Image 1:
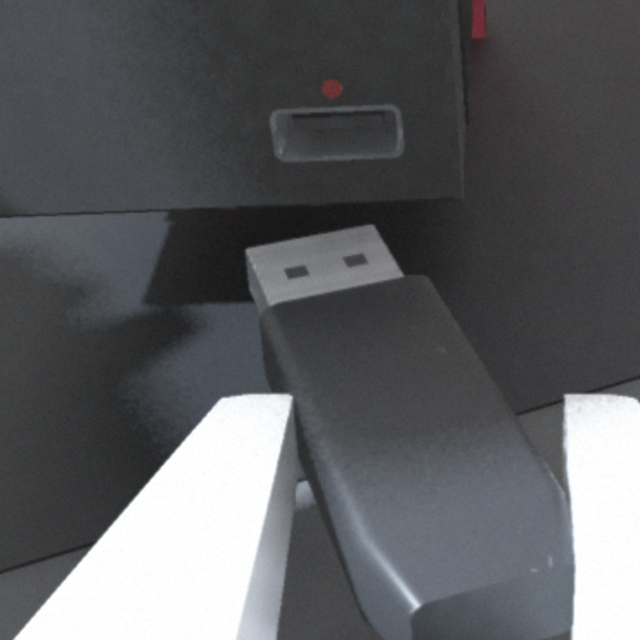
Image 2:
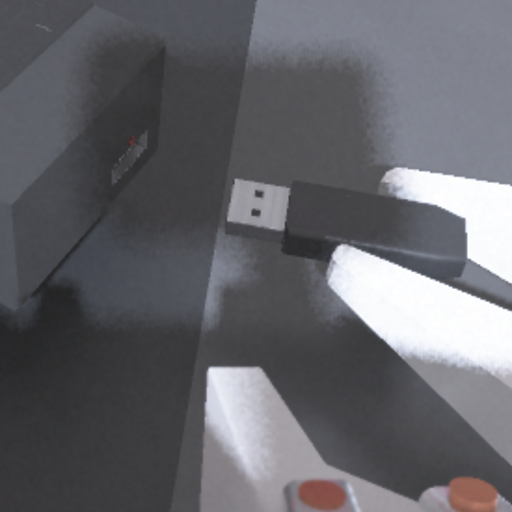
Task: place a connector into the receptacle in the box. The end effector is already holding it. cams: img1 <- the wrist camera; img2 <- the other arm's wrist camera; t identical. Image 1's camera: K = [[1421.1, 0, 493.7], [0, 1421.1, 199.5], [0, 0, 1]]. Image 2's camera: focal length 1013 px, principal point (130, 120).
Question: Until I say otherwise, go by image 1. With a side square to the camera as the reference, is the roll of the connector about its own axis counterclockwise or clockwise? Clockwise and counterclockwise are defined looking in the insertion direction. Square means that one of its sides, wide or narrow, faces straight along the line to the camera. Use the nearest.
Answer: clockwise

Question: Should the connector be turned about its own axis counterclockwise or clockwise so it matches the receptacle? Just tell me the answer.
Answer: counterclockwise

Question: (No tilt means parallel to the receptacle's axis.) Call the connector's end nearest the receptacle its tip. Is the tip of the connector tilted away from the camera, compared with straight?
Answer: Yes

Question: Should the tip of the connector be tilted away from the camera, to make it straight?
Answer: No

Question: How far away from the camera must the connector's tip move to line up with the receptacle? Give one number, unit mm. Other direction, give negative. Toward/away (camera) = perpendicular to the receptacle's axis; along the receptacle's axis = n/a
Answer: 0.7

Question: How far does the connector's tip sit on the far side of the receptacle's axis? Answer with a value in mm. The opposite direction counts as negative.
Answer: -0.7

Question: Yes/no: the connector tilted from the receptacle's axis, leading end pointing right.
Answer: no
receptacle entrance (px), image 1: (337, 133)
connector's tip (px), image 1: (311, 256)
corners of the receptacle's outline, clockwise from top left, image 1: (274, 114), (395, 109), (399, 152), (280, 157)
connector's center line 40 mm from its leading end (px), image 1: (458, 543)
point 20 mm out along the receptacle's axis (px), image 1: (317, 236)
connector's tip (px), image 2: (228, 205)
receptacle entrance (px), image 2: (130, 157)
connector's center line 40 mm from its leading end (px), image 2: (425, 240)
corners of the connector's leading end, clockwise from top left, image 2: (234, 177), (232, 192), (223, 234), (225, 220)
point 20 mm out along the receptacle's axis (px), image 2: (210, 198)
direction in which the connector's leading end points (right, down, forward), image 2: [-0.98, -0.17, 0.14]
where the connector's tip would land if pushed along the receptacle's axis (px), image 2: (130, 155)
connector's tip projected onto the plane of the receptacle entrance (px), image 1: (336, 127)
